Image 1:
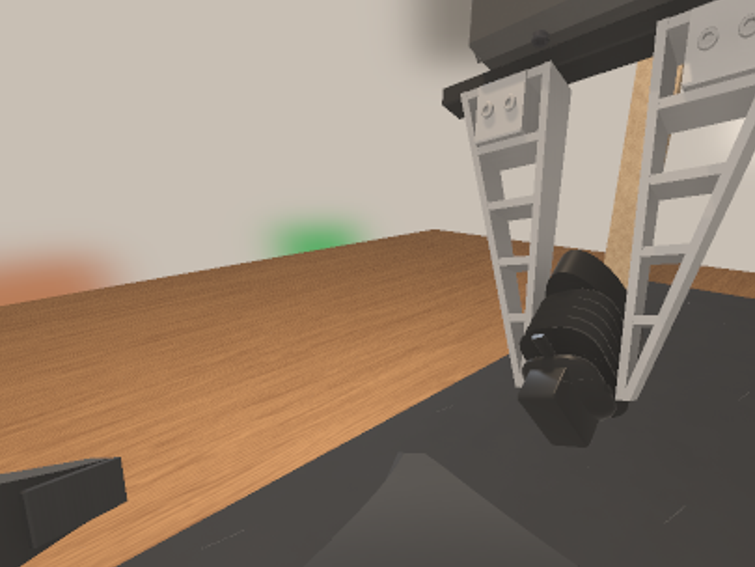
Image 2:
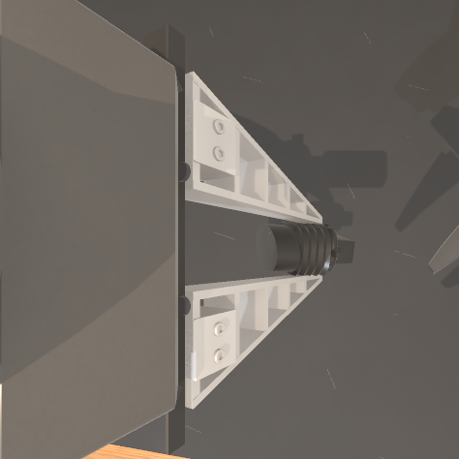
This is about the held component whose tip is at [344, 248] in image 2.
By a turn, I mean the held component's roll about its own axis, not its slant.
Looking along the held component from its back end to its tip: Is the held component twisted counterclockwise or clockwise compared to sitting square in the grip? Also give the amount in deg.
13° clockwise

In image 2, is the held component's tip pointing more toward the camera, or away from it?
away

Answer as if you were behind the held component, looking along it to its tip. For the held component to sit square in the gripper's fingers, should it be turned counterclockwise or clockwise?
counterclockwise

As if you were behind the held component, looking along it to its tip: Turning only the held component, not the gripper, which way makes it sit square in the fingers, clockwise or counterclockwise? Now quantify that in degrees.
13° counterclockwise

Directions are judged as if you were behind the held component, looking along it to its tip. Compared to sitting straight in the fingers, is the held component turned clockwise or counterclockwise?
clockwise
